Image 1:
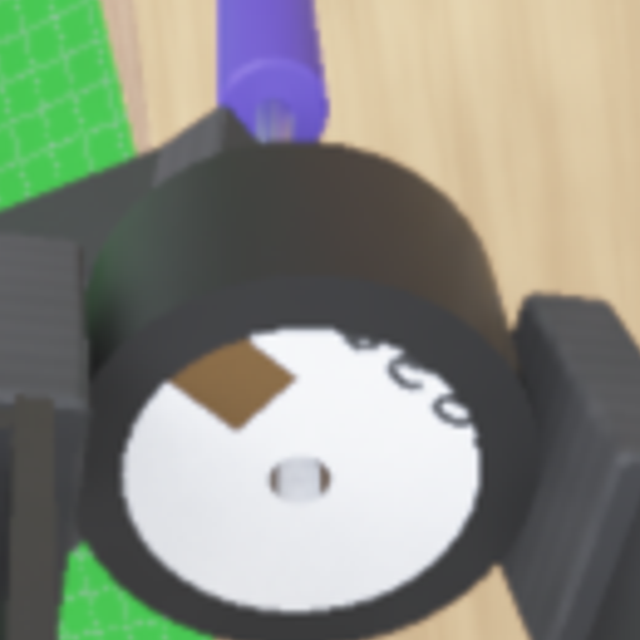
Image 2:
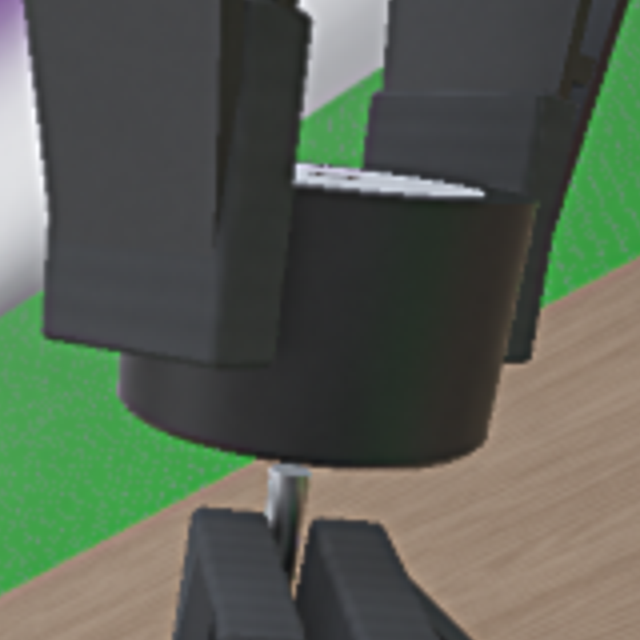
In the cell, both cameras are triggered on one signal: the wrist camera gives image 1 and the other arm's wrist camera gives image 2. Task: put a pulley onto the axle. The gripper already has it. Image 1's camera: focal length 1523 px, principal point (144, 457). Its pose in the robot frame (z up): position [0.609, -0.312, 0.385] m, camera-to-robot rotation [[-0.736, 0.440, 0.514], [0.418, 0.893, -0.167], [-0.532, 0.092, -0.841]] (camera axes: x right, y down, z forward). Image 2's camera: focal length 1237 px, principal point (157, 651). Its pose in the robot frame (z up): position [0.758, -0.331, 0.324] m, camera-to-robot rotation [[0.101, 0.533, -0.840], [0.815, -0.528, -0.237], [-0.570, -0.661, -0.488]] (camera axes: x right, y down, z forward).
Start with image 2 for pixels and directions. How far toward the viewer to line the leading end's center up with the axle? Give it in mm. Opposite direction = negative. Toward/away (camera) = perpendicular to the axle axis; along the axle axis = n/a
0.1

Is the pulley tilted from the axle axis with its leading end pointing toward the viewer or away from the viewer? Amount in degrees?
away, 0.1°

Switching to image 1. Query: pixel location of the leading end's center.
(288, 324)

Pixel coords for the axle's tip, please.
(285, 293)

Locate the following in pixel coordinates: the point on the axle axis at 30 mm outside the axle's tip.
(302, 531)

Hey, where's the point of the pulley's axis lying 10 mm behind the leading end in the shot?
(294, 397)

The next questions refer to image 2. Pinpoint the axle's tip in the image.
(291, 470)

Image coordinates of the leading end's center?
(298, 417)

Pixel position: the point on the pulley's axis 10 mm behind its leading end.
(316, 300)

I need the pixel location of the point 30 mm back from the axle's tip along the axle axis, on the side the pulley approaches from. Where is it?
(345, 103)

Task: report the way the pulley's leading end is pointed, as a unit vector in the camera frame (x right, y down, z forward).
[-0.10, 0.90, 0.42]

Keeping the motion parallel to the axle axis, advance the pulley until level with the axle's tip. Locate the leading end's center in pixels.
(290, 469)

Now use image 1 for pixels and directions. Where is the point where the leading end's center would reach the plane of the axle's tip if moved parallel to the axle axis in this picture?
(286, 293)
